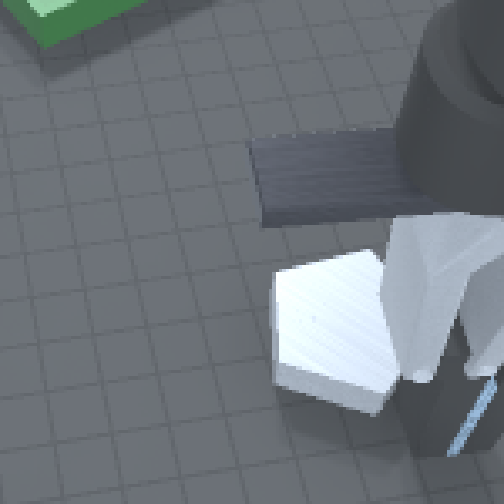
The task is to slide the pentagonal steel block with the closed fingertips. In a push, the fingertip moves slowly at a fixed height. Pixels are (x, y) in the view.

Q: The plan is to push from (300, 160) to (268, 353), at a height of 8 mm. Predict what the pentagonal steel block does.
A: It slides, and turns counterclockwise by about 50° (seen from above).
